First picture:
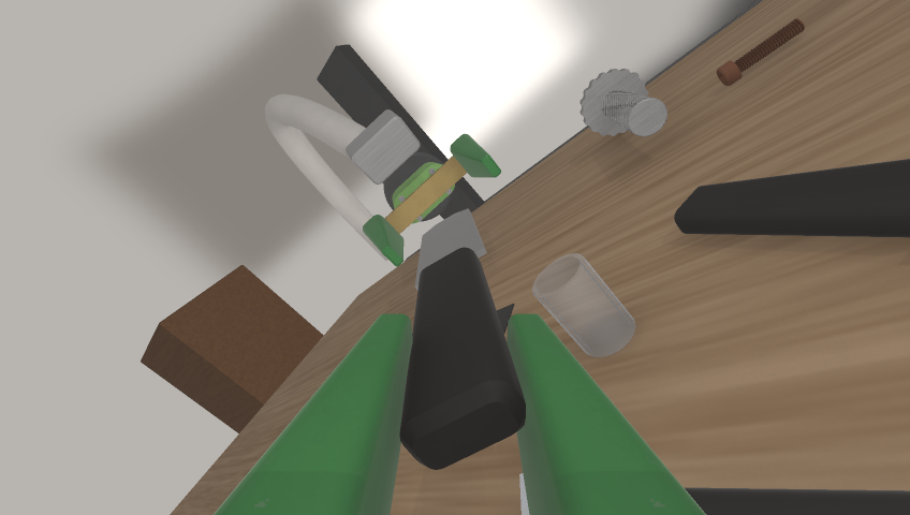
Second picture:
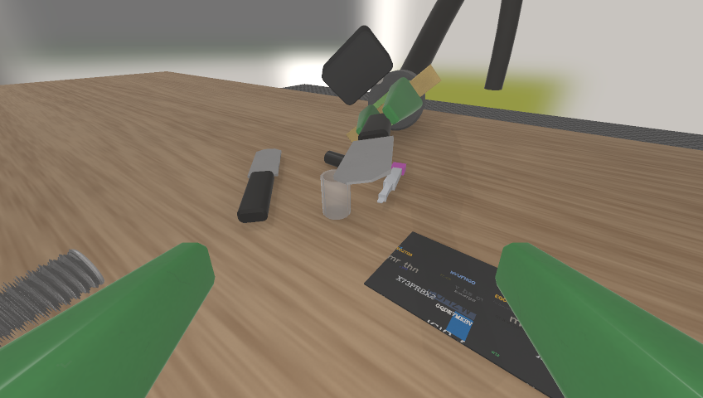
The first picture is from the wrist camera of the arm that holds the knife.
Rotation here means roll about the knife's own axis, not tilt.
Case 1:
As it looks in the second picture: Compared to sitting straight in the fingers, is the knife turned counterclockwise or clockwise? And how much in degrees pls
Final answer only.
Clockwise, 30.3°

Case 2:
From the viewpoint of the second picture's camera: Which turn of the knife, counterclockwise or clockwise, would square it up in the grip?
Counterclockwise

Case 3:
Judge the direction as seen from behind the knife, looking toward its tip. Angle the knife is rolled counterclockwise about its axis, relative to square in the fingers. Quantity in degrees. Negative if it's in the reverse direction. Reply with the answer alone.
30.3
